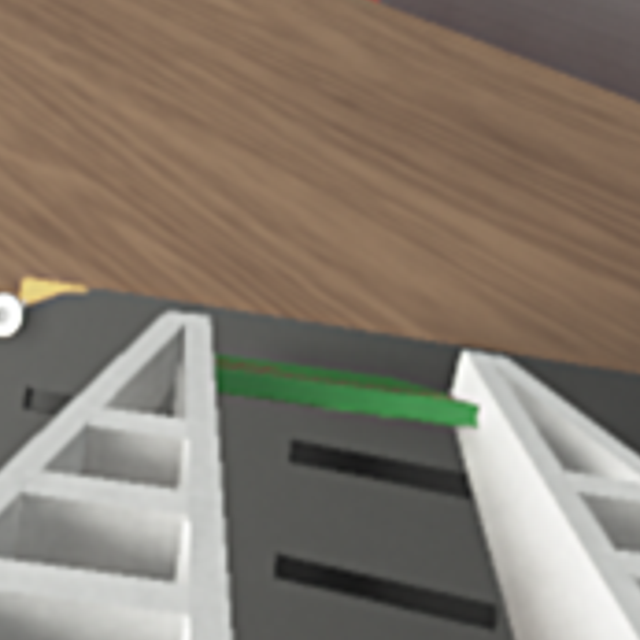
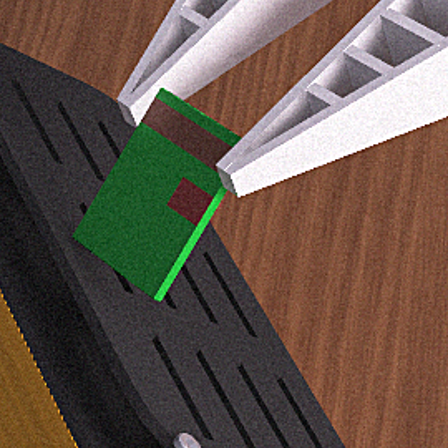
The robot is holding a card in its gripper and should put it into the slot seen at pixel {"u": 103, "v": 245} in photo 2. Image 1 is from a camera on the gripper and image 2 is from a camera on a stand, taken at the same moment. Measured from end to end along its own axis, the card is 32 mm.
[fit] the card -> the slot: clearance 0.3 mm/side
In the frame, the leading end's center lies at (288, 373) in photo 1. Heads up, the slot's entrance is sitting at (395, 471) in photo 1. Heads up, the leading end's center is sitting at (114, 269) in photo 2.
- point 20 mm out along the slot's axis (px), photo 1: (376, 485)
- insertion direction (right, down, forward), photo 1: [0.31, 0.24, 0.92]
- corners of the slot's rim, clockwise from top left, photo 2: (74, 197), (83, 201), (134, 294), (125, 291)
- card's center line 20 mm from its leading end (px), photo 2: (172, 173)
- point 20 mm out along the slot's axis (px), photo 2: (175, 173)
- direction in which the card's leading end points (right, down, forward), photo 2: [-0.51, 0.86, 0.05]
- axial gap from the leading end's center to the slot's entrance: 4.1 mm
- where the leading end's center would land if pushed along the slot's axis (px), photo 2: (99, 284)
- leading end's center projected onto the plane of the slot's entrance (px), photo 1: (294, 374)
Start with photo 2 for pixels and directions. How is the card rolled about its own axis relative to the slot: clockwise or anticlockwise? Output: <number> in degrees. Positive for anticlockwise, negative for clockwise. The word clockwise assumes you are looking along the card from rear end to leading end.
2
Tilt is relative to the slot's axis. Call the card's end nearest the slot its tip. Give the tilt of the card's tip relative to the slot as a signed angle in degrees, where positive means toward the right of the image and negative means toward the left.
+14°
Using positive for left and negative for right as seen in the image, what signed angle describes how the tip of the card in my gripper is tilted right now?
-14°
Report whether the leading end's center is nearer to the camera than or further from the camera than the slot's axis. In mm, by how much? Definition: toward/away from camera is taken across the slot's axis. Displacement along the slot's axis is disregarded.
15.0 mm nearer
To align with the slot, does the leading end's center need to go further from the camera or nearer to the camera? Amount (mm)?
15.0 mm further
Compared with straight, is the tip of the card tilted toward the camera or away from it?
The tip is tilted 14° toward the camera.
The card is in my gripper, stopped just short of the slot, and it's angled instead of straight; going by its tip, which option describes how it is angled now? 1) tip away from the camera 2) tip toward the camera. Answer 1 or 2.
2
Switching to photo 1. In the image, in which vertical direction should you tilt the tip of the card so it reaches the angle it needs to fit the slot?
Down
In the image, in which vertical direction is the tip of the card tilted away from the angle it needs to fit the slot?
Up
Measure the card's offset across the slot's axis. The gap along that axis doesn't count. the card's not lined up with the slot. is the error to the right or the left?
to the left
